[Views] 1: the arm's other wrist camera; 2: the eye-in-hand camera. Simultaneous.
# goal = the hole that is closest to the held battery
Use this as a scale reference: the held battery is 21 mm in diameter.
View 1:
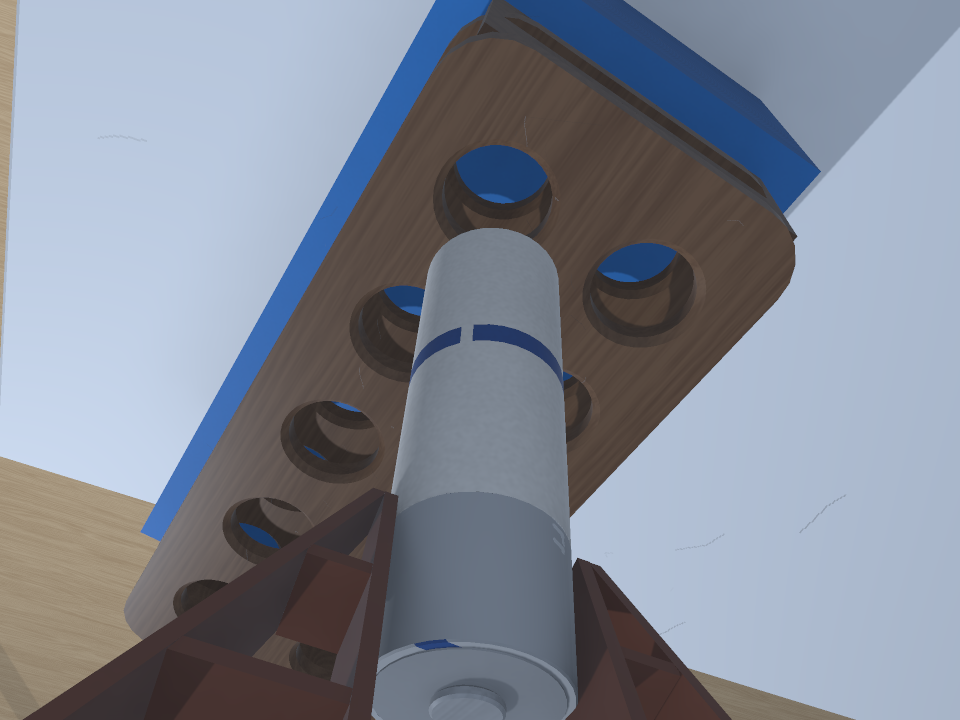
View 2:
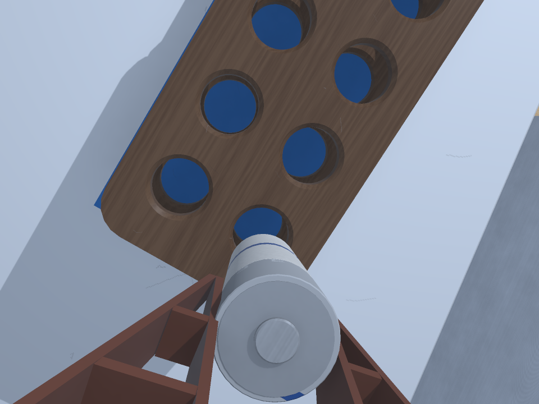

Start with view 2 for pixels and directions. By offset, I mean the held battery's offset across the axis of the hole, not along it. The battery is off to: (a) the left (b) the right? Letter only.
a

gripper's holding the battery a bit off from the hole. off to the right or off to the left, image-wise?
to the left

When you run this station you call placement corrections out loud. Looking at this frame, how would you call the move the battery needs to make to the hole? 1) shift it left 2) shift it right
2

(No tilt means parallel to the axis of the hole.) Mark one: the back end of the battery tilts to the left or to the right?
left

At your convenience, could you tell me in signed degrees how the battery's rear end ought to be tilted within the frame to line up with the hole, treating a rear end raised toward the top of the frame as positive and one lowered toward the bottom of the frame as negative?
-9°

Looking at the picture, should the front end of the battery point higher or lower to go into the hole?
higher

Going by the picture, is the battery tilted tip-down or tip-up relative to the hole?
tip-down
